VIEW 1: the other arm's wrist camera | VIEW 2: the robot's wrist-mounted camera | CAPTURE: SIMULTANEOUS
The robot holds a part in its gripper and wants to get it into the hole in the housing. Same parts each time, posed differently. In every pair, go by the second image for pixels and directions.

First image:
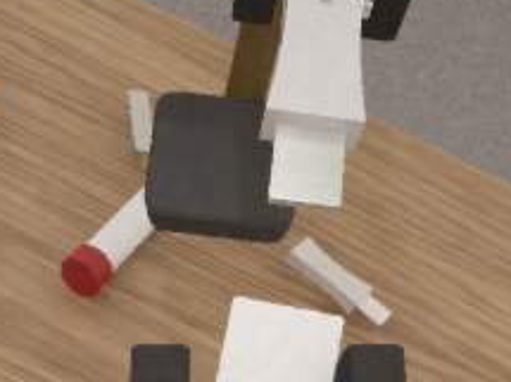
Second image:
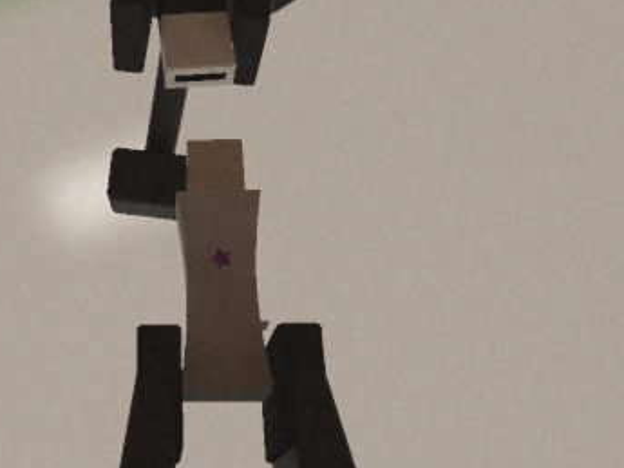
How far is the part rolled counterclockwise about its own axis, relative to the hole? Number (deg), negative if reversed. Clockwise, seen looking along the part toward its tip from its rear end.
2
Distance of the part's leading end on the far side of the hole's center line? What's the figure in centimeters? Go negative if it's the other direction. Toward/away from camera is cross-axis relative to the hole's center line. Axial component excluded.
-0.6
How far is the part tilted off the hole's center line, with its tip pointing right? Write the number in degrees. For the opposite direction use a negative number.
4
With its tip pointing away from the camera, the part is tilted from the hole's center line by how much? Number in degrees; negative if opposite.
1

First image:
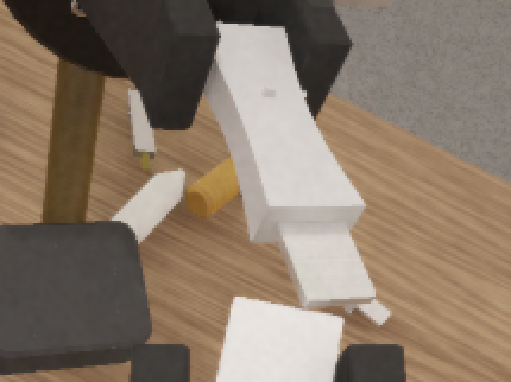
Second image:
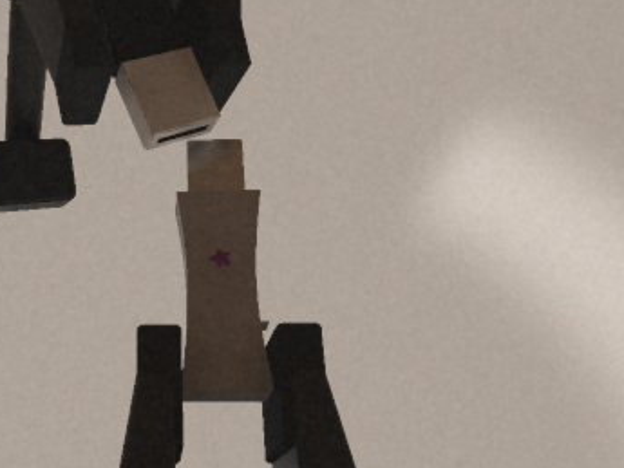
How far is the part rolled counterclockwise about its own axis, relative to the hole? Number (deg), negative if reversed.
15
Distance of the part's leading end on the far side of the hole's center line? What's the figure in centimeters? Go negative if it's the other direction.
0.6
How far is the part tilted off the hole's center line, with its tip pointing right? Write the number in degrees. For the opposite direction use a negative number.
17
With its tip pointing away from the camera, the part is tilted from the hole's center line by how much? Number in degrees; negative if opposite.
22
